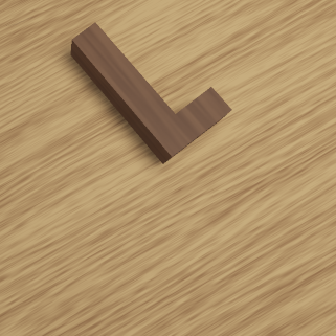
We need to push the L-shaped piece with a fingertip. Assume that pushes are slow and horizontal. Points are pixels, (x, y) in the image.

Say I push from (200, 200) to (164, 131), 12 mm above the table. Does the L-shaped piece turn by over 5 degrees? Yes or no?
No
